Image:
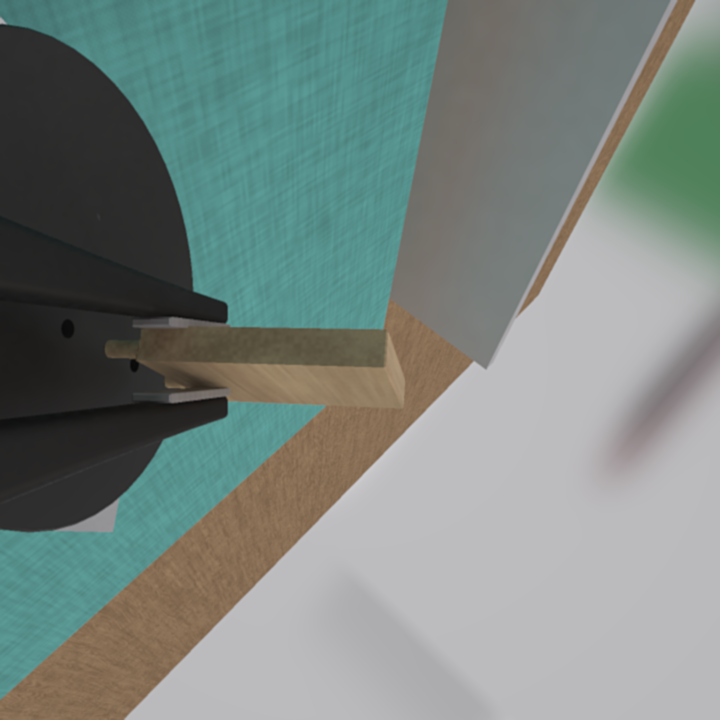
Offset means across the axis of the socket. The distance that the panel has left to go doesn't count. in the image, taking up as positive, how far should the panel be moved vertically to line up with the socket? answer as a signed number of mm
+4.7 mm

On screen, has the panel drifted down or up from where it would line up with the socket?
Down

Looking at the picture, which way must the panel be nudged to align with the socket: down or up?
Up

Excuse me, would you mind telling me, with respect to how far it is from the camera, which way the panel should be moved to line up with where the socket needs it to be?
Nearer the camera

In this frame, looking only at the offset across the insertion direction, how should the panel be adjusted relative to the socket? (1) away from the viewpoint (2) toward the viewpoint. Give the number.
2

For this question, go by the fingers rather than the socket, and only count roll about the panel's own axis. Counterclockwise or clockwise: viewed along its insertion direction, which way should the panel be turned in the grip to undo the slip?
It should be turned counterclockwise in the grip.

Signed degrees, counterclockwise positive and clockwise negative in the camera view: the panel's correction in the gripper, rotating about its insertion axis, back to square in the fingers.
17°

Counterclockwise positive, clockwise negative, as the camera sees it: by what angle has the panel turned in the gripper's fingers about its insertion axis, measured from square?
-17°
